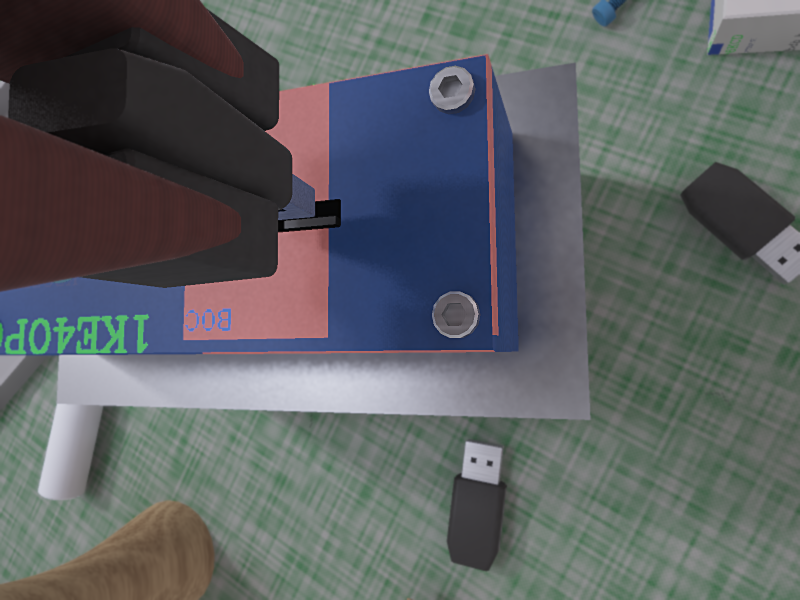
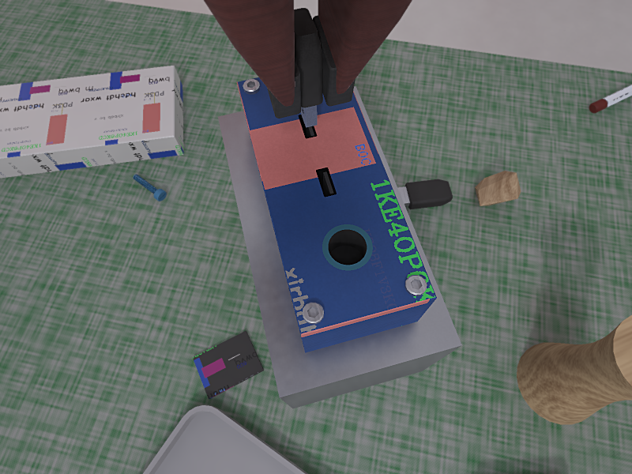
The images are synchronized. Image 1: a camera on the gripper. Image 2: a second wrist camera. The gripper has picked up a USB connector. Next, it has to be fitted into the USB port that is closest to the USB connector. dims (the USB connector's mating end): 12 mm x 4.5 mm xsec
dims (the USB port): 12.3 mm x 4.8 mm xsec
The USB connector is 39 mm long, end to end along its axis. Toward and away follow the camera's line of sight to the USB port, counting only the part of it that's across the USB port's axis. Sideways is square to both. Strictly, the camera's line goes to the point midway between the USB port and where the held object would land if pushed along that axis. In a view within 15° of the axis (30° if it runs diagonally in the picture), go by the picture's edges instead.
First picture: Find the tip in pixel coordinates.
[279, 206]
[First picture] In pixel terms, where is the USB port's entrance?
[307, 216]
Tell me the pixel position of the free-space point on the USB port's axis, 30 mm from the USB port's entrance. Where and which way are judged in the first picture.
[182, 154]
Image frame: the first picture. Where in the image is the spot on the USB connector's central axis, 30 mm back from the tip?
[140, 132]
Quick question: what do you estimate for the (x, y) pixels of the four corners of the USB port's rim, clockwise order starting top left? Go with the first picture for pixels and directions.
[275, 205], [341, 198], [341, 227], [274, 232]
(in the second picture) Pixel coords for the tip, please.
[307, 115]
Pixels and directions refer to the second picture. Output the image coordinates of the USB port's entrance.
[307, 125]
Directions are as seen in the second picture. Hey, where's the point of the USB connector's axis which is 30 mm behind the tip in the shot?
[303, 47]
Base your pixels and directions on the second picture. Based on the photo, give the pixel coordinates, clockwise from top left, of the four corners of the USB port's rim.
[297, 115], [309, 112], [317, 136], [305, 138]
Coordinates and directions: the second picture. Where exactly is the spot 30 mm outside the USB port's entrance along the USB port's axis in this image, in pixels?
[304, 66]
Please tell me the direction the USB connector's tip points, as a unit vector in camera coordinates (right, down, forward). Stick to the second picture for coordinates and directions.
[0.02, 0.47, 0.88]
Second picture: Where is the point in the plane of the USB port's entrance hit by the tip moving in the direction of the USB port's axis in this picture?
[308, 127]
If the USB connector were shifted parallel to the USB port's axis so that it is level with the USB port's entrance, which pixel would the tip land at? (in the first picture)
[301, 216]
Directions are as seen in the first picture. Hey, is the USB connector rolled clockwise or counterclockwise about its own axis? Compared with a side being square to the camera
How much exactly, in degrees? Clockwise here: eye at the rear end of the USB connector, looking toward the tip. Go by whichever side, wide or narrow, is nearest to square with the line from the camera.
counterclockwise, 30°
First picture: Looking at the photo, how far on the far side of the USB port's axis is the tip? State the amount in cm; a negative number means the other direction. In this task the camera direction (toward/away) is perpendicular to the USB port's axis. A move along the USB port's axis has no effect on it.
+0.09
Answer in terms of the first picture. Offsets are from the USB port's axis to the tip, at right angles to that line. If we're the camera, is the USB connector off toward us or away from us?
away from us
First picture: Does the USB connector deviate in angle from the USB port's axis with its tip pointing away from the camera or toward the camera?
away
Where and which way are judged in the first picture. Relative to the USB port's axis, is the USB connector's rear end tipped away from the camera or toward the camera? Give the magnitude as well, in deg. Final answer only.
toward, 3°
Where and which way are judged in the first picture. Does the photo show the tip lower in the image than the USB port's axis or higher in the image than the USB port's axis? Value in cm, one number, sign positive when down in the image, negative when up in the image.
+0.05
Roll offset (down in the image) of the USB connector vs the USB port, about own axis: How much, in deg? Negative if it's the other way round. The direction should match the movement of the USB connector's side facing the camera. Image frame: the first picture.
-1
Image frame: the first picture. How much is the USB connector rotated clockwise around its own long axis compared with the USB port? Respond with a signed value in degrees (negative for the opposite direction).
-1
